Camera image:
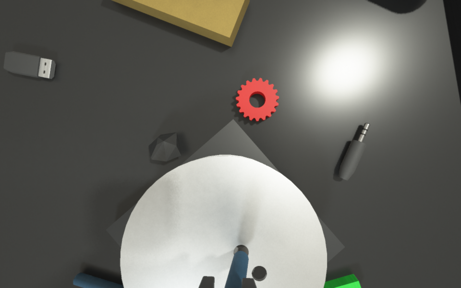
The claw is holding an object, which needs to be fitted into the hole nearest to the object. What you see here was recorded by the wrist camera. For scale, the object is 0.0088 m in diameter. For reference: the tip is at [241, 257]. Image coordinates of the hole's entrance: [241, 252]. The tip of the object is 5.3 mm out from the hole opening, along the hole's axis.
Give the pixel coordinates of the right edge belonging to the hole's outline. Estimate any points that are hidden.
[248, 251]
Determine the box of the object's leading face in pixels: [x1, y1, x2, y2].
[235, 252, 246, 263]
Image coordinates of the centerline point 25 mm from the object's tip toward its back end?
[236, 281]
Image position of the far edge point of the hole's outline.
[241, 260]
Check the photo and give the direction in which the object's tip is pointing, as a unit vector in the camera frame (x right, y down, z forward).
[0.14, 0.07, 0.99]
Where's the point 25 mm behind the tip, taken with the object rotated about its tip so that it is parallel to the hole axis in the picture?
[243, 284]
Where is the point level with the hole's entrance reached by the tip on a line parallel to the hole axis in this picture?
[240, 253]
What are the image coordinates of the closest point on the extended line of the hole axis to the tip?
[241, 256]
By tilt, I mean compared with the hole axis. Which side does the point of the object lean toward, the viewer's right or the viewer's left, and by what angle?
The viewer's right, 7.4°
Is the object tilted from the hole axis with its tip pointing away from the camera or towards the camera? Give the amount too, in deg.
away, 3.4°
